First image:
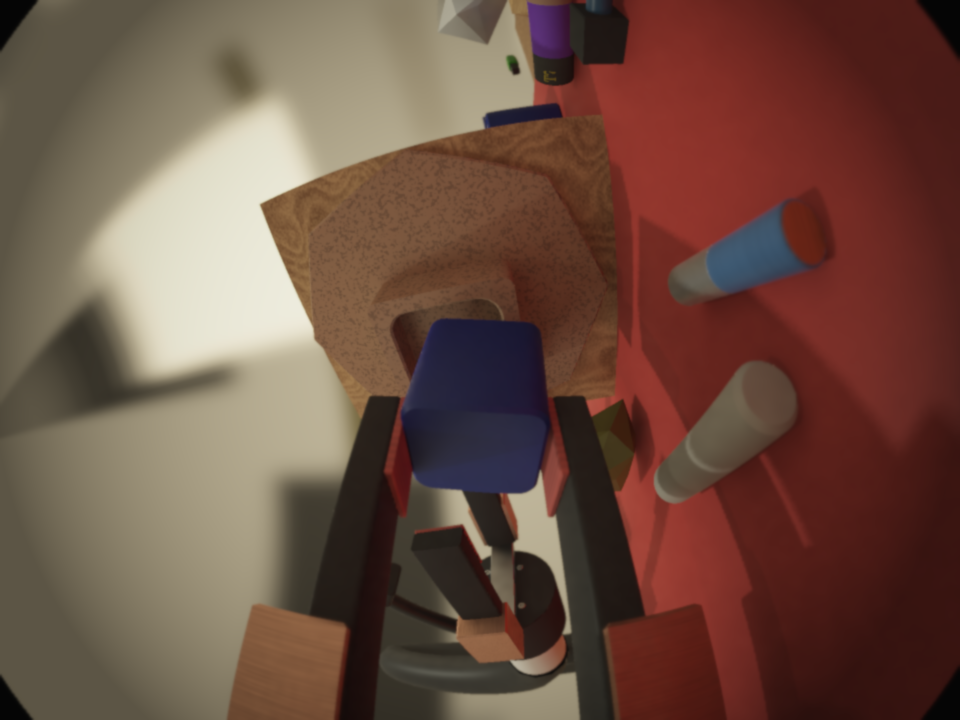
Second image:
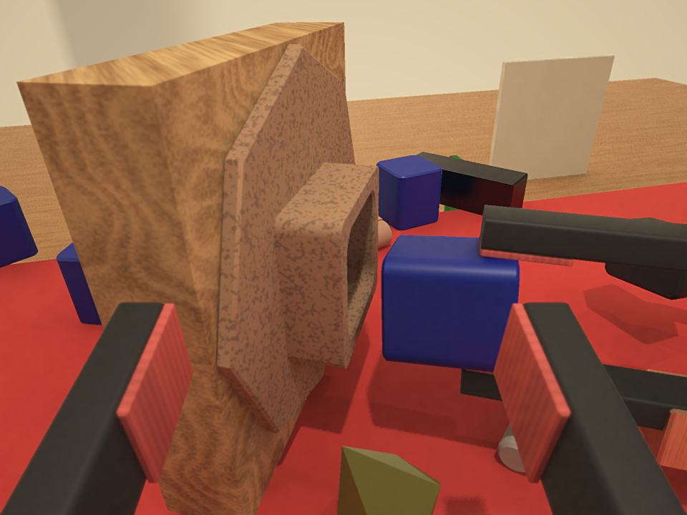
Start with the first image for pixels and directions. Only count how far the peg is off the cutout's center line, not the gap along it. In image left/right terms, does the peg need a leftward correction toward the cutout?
Yes
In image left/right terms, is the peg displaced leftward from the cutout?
No
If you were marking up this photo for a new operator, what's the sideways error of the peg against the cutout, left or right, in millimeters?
Right, 12 mm
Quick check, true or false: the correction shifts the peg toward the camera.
False
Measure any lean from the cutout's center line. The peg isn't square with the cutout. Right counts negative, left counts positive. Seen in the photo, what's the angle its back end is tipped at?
4°
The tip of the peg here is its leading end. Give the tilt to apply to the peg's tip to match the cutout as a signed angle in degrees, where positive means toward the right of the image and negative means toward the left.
-4°
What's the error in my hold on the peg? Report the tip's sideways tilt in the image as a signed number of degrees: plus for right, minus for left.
4°
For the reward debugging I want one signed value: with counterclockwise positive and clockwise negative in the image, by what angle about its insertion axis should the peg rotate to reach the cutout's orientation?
12°
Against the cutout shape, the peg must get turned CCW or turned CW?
CCW
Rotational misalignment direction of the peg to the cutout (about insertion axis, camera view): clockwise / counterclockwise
clockwise
